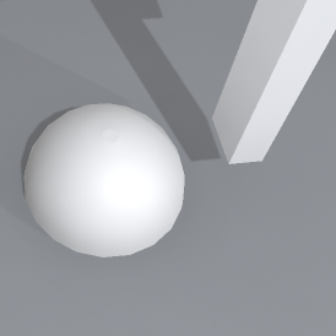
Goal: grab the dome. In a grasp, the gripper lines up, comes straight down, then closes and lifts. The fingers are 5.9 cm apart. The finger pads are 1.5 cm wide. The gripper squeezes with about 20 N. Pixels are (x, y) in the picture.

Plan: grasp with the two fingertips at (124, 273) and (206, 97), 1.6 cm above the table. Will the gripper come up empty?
Yes.
